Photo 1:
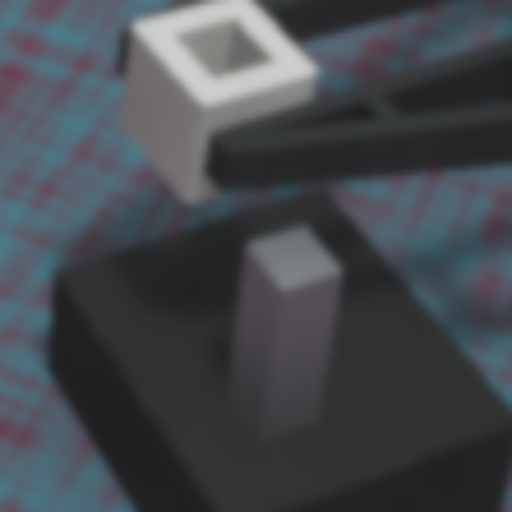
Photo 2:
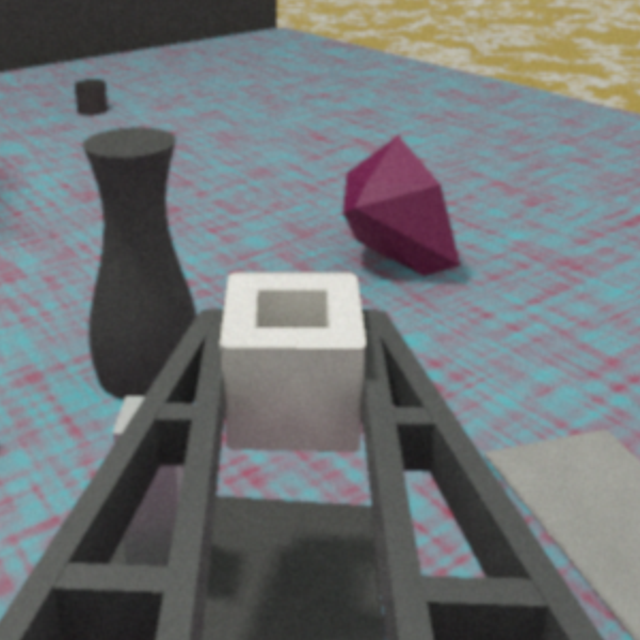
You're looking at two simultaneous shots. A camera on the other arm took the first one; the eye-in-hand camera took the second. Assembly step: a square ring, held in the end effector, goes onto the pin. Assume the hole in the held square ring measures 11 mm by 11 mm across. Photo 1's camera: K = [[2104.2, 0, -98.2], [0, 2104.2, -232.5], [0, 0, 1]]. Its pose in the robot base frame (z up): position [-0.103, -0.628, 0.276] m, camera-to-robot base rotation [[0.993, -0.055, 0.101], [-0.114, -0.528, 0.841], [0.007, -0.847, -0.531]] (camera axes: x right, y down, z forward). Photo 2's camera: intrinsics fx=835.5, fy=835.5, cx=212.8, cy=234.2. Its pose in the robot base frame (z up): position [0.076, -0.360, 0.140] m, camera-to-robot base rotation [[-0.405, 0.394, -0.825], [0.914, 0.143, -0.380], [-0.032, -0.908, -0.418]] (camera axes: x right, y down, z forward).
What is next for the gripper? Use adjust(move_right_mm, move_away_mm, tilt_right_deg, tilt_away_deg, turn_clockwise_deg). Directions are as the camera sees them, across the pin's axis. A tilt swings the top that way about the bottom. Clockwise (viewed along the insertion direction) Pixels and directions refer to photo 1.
adjust(14.5, -18.3, -2, -1, 3)
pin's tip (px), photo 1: (293, 257)
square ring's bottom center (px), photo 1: (207, 146)
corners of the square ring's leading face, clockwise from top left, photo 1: (116, 122), (226, 90), (300, 171), (186, 207)
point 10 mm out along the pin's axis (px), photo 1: (301, 206)
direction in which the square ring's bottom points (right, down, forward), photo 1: [-0.05, 0.85, 0.52]
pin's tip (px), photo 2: (149, 415)
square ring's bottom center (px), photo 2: (292, 409)
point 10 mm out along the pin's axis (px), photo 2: (145, 364)
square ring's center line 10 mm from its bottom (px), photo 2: (292, 357)
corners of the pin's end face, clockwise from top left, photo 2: (126, 396), (184, 399), (174, 436), (112, 433)
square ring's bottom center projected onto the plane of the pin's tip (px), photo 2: (292, 419)
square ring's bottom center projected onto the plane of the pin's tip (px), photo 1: (206, 156)
